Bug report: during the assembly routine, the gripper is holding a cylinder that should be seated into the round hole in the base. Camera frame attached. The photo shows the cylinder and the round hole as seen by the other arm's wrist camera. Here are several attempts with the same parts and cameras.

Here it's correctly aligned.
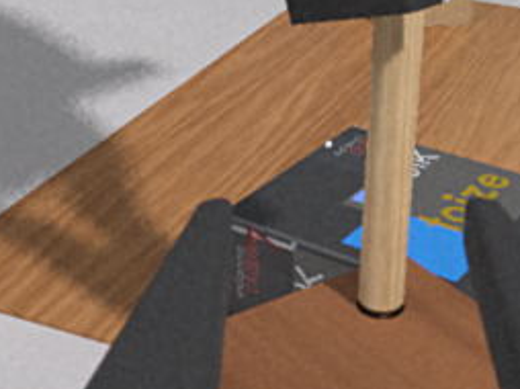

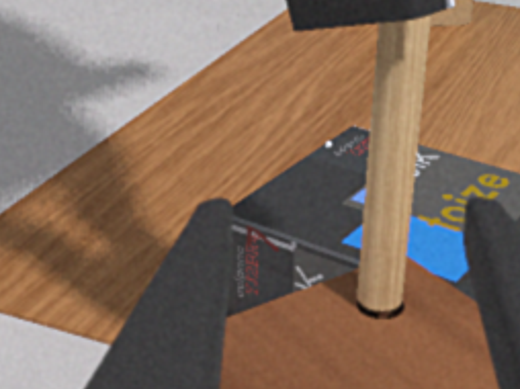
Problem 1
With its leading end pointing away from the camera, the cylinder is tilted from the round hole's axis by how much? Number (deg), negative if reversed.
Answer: +3

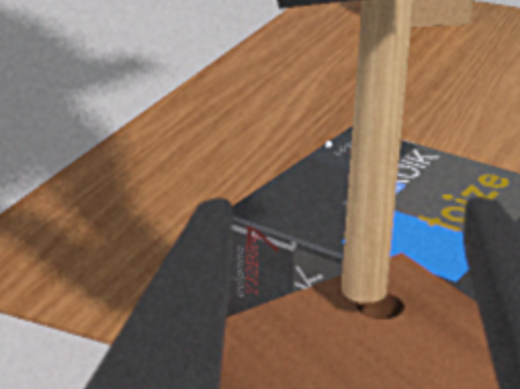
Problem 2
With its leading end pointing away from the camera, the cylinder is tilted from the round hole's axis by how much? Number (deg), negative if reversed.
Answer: -1

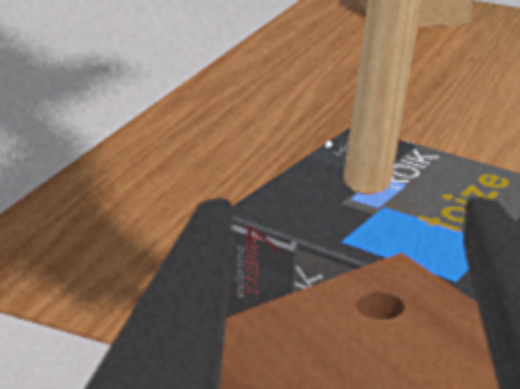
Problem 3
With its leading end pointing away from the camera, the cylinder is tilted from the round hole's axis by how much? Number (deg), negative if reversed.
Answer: +9

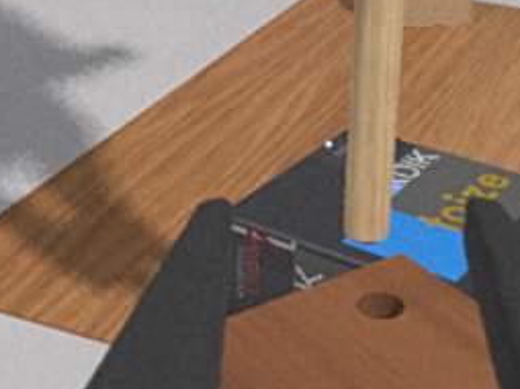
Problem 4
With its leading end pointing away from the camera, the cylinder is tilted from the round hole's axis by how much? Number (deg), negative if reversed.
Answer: 0

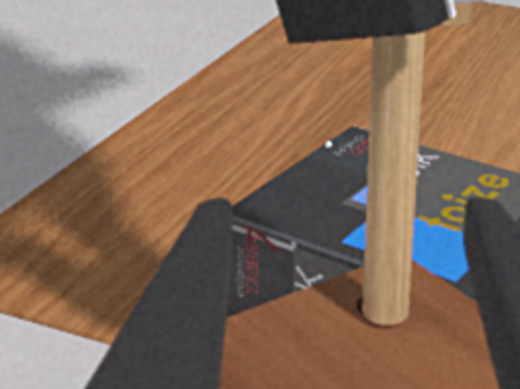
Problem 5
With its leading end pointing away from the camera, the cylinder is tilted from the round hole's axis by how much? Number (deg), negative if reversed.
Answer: +2

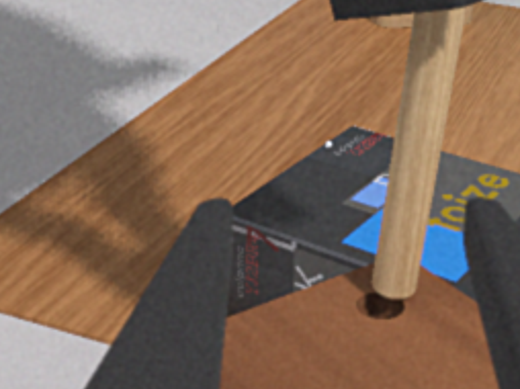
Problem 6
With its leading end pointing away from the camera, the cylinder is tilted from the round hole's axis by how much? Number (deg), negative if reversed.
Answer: +2
